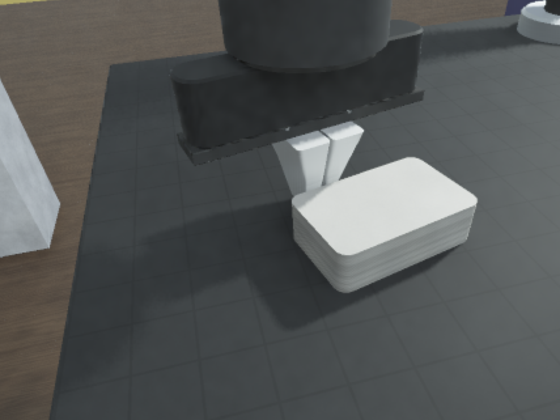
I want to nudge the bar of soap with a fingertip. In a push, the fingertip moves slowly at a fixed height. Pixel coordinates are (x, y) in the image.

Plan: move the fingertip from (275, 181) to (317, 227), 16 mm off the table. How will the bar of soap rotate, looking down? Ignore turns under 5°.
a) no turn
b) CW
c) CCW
c
